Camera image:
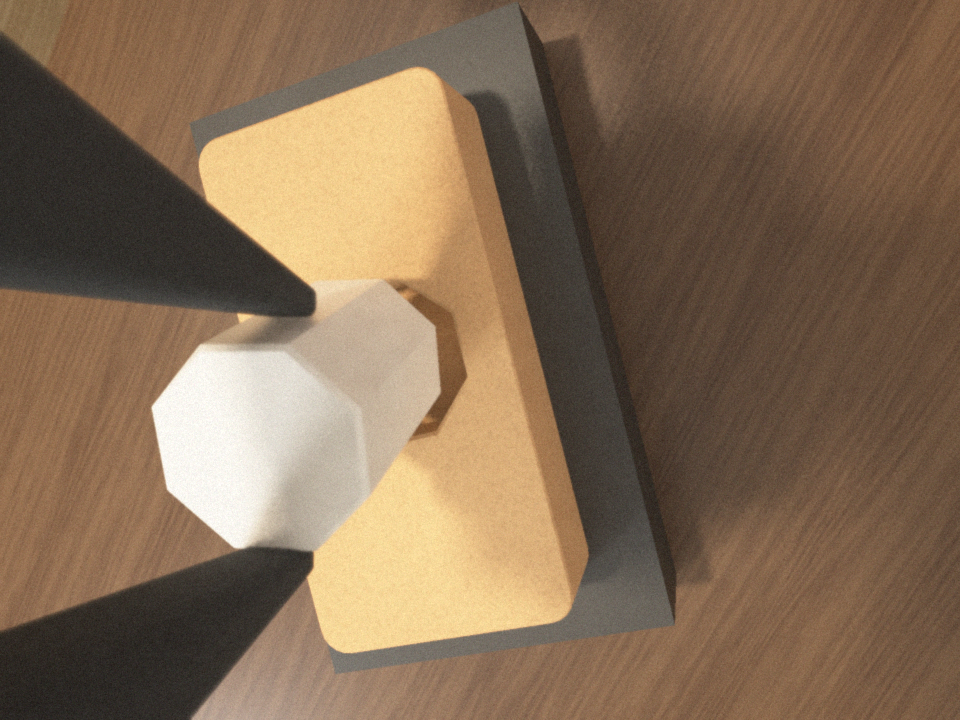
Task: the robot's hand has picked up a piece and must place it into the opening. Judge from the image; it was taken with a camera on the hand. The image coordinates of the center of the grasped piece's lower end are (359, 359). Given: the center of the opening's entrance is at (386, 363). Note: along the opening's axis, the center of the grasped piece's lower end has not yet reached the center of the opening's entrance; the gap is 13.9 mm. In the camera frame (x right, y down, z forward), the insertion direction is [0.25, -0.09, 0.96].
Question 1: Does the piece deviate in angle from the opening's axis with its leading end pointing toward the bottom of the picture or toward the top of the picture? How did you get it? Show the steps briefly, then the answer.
Leading end at (359, 359)
50 mm back along its center line: (270, 441)
If it were straight, that would be at (250, 385)
The difference has a component of 59.0 px toward the bottom of the picture
At about 5.59 px/mm, that's 59.0 / 5.59 = 10.6 mm
Its back end leans asin(10.6 / 50) = 12° that way, so its leading end points toward the top of the picture
Answer: up
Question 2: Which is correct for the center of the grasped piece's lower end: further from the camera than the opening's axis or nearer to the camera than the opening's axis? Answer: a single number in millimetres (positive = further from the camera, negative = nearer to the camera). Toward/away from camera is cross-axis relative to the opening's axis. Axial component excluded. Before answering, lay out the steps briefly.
Leading end at (359, 359), opening at (386, 363)
Gap along the axis ≈ 13.9 mm
Pushed straight in, it lands at (381, 354)
Its miss has a component of 2.9 px further from the camera
Scale that way ≈ 3.68 px/mm
Offset = 2.9 / 3.68 = 0.8 mm
Answer: 0.8
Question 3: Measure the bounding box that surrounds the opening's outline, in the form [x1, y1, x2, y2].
[312, 282, 463, 442]
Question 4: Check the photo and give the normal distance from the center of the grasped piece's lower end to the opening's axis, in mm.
2.7
